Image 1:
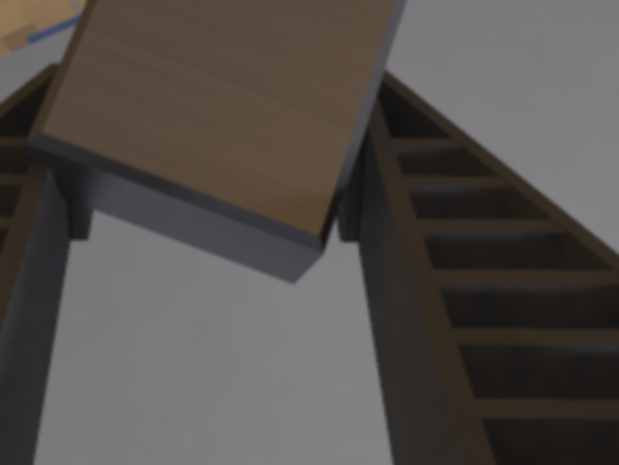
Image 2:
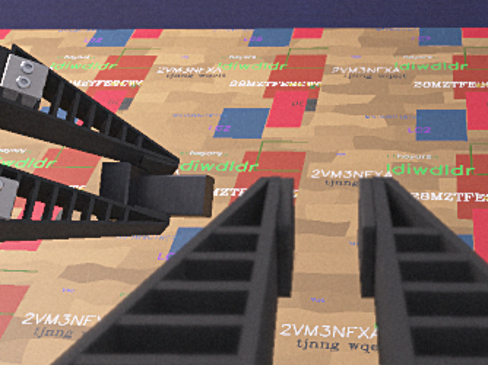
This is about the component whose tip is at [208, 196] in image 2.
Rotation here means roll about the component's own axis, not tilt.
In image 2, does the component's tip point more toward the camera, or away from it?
Toward
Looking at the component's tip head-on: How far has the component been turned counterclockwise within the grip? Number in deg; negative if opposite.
19
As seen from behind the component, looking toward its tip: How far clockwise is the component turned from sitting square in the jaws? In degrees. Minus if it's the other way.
19
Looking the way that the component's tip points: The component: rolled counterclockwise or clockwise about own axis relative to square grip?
Clockwise
